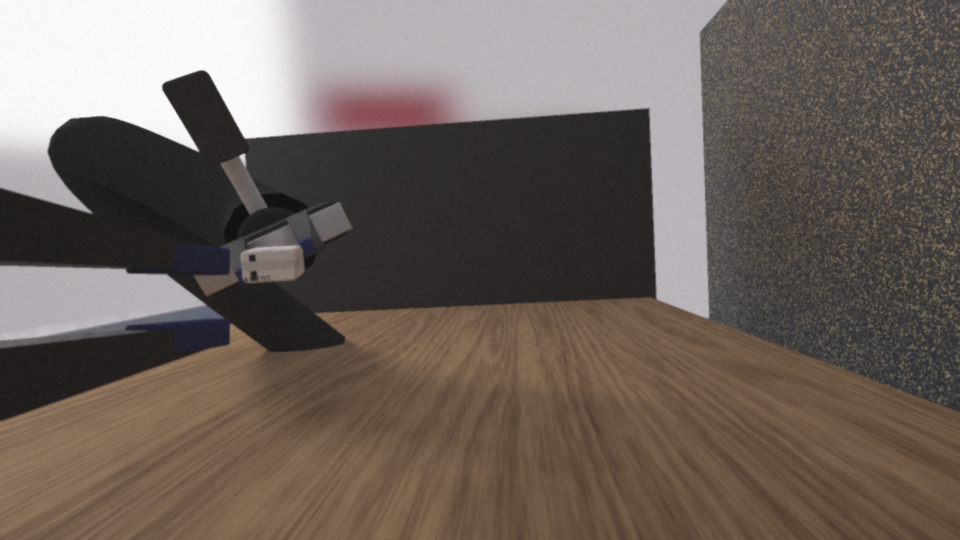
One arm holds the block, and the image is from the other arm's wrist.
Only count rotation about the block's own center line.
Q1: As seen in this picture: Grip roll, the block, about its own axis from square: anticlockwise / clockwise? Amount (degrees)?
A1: clockwise, 23°
